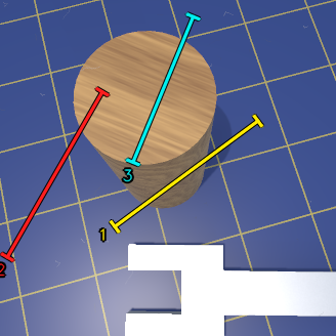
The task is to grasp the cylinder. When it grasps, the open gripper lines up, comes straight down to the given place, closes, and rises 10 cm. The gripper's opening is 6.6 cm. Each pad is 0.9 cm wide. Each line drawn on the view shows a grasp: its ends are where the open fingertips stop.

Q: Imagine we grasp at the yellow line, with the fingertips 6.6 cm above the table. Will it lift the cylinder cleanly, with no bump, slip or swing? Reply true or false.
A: false
